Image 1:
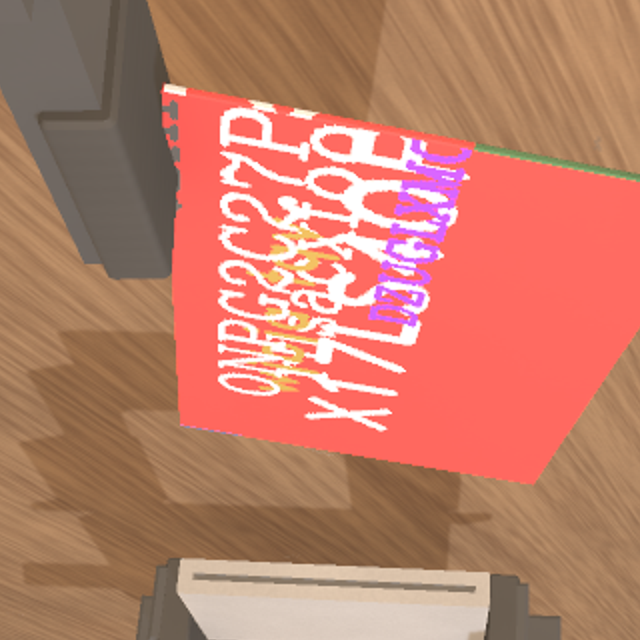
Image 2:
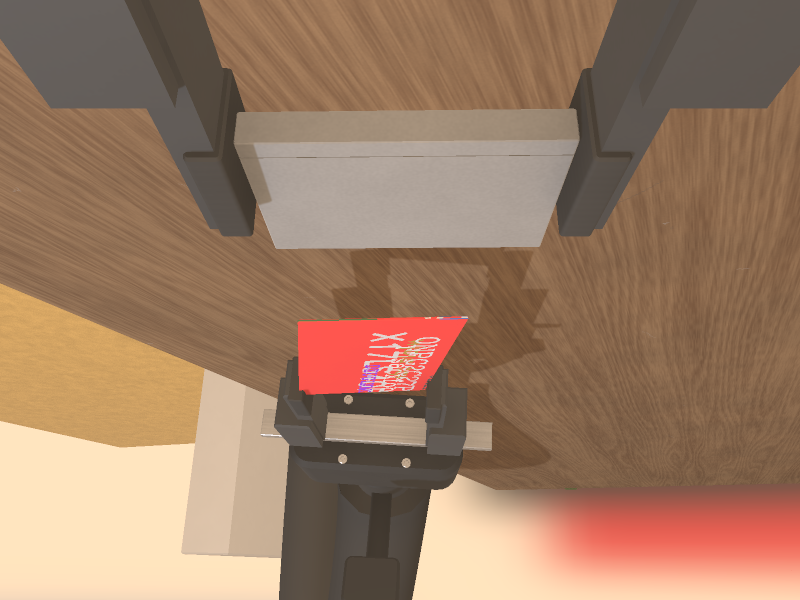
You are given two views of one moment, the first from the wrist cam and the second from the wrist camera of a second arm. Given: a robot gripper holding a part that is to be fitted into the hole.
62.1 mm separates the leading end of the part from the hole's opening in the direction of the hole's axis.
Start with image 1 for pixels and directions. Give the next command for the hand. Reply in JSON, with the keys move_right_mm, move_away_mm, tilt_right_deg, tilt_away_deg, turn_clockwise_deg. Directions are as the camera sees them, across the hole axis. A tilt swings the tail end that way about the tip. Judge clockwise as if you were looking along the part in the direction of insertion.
{"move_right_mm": -8.1, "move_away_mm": -1.6, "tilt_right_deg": -8, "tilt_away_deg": 2, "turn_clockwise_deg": -4}
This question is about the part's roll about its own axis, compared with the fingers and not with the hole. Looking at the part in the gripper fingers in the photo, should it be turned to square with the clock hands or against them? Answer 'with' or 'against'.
against
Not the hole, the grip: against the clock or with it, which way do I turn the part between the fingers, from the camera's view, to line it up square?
against
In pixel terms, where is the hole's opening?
x=334, y=582
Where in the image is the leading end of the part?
x=359, y=453
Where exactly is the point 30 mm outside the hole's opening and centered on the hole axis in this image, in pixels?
x=322, y=536
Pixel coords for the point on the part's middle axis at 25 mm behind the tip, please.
x=377, y=390
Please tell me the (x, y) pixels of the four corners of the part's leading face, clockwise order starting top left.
x=190, y=422, x=524, y=478, x=524, y=483, x=189, y=427
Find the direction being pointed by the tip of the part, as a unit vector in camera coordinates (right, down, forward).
[-0.15, 0.38, 0.91]
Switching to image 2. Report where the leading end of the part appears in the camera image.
x=384, y=318
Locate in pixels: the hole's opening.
x=407, y=234
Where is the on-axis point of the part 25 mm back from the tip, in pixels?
x=376, y=345
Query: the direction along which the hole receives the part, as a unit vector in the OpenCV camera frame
[-0.02, -0.39, -0.92]
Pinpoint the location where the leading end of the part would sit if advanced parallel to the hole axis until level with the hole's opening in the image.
x=374, y=221
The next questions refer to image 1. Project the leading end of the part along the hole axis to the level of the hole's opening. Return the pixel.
x=374, y=566
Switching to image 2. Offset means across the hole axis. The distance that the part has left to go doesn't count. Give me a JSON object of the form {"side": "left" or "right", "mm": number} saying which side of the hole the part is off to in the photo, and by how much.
{"side": "left", "mm": 7.3}
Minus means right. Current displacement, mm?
7.3 mm
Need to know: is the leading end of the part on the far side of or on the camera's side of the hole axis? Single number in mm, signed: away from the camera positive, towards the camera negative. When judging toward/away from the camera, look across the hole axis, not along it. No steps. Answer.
3.9
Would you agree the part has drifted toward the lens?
No
